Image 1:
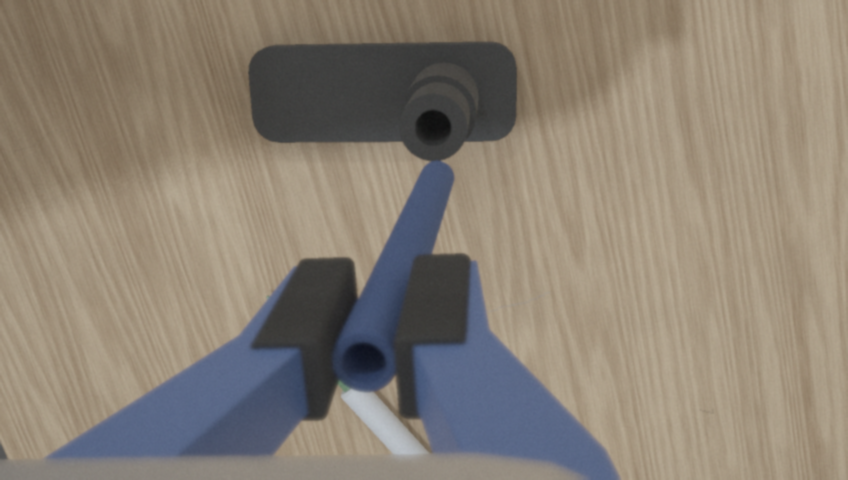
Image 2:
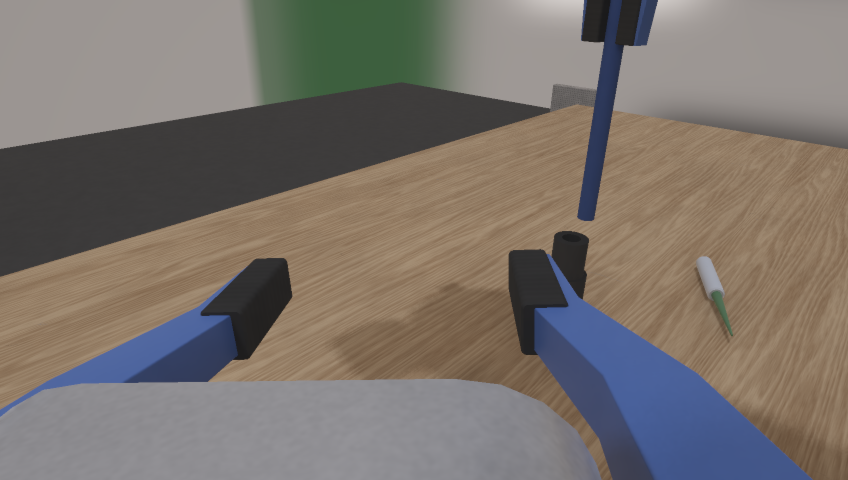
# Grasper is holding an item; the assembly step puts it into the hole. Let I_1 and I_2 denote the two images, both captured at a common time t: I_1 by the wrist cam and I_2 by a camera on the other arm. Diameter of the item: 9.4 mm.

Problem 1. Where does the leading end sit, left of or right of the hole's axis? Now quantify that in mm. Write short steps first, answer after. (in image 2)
Leading end at (585, 217), hole at (571, 238)
Gap along the axis ≈ 9.1 mm
Pushed straight in, it lands at (583, 232)
Its miss has a component of 10.7 px right
Scale that way ≈ 1.83 px/mm
Offset = 10.7 / 1.83 = 5.8 mm
=> right, 5.8 mm
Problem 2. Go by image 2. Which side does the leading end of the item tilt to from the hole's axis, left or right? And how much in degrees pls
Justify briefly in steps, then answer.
Leading end at (585, 217)
50 mm back along its center line: (599, 131)
If it were straight, that would be at (600, 130)
The difference has a component of 0.1 px left
At about 1.99 px/mm, that's 0.1 / 1.99 = 0.1 mm
Its back end leans asin(0.1 / 50) = 0° that way
=> 0°
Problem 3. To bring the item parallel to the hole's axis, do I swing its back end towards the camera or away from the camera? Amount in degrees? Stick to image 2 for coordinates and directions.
away, 2°
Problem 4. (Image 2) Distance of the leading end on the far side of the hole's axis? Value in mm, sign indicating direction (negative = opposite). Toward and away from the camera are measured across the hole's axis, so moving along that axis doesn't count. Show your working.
Leading end at (585, 217), hole at (571, 238)
Gap along the axis ≈ 9.1 mm
Pushed straight in, it lands at (583, 232)
Its miss has a component of 7.5 px away from the camera
Scale that way ≈ 0.71 px/mm
Offset = 7.5 / 0.71 = 10.6 mm
=> 10.6
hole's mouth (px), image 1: (433, 128)
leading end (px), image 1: (437, 177)
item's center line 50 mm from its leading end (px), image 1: (417, 228)
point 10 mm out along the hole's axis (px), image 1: (430, 135)
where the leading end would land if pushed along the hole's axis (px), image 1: (439, 169)
